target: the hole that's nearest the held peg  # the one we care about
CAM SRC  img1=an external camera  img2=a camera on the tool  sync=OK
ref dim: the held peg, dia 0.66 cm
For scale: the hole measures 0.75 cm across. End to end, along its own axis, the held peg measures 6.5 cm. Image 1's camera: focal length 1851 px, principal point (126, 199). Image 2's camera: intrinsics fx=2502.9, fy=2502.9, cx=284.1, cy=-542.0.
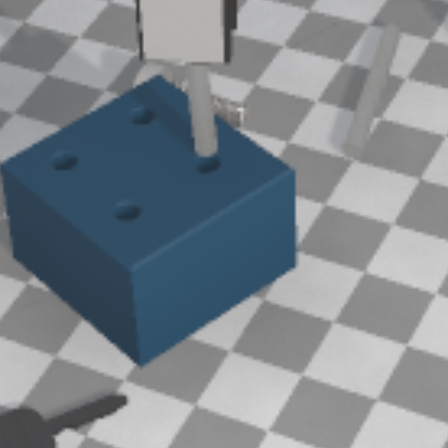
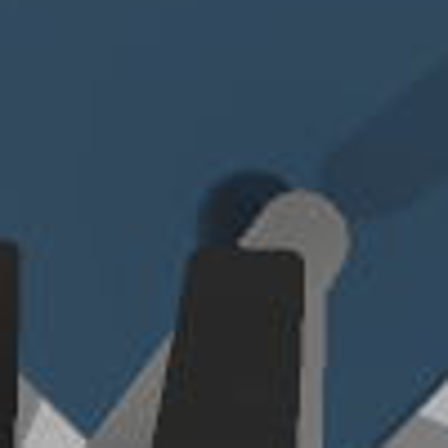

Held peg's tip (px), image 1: (206, 147)
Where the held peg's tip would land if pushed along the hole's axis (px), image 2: (302, 225)
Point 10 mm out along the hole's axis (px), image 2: (250, 272)
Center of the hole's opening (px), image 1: (206, 163)
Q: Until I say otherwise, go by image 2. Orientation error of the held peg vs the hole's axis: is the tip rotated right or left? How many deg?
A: Hard to tell from this view: somewhere between 5° left and 23° right. A closer look or another angle would help.
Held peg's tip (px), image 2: (301, 238)
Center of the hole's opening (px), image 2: (255, 227)
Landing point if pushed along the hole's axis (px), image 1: (206, 155)
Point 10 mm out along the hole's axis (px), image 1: (205, 137)
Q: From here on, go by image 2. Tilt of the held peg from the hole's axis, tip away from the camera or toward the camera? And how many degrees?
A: Can't tell exactly from this view: somewhere between 5° toward and 23° away. A closer look or another angle would help.
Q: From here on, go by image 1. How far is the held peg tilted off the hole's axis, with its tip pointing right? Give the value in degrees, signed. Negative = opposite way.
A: +2
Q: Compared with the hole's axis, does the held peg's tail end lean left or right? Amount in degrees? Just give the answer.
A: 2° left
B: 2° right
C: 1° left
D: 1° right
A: A
